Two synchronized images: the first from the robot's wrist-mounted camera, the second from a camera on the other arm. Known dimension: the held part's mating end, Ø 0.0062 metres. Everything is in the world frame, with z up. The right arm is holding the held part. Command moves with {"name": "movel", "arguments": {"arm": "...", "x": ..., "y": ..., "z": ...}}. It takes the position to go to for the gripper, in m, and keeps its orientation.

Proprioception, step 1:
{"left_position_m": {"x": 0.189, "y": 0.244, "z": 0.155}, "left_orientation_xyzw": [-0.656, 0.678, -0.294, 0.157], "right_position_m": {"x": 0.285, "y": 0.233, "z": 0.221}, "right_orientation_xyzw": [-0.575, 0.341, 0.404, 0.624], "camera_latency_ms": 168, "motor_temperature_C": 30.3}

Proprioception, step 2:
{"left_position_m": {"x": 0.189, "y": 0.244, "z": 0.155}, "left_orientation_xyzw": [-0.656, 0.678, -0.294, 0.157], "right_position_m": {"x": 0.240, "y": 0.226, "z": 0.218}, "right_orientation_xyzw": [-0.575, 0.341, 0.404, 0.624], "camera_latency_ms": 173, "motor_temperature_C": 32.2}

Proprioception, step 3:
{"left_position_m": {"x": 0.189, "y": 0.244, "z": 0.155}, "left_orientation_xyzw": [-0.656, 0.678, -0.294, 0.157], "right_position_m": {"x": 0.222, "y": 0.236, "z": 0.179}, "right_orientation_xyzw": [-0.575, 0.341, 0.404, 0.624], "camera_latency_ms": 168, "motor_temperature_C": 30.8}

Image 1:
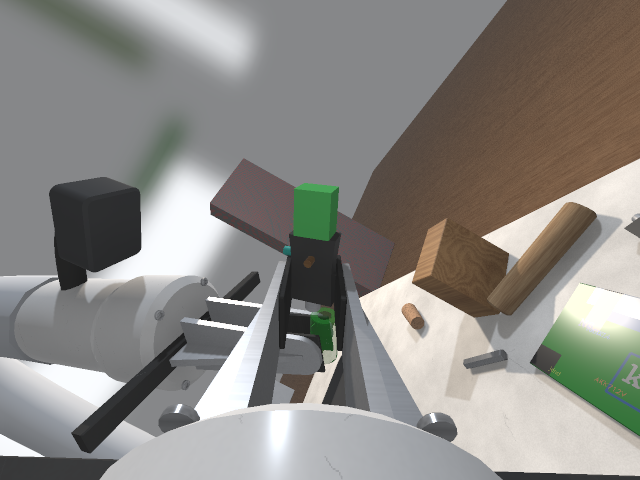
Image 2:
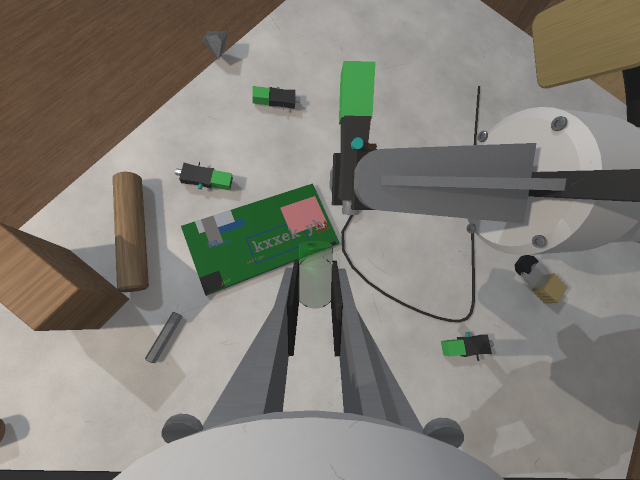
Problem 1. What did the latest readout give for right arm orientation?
[-0.575, 0.341, 0.404, 0.624]
